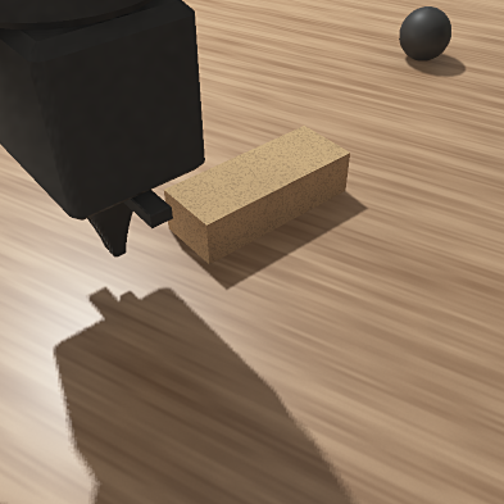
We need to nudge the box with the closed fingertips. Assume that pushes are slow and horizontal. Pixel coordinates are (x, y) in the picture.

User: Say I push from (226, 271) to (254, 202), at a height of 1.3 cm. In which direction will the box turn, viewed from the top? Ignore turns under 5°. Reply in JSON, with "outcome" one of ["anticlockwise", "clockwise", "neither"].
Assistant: {"outcome": "clockwise"}
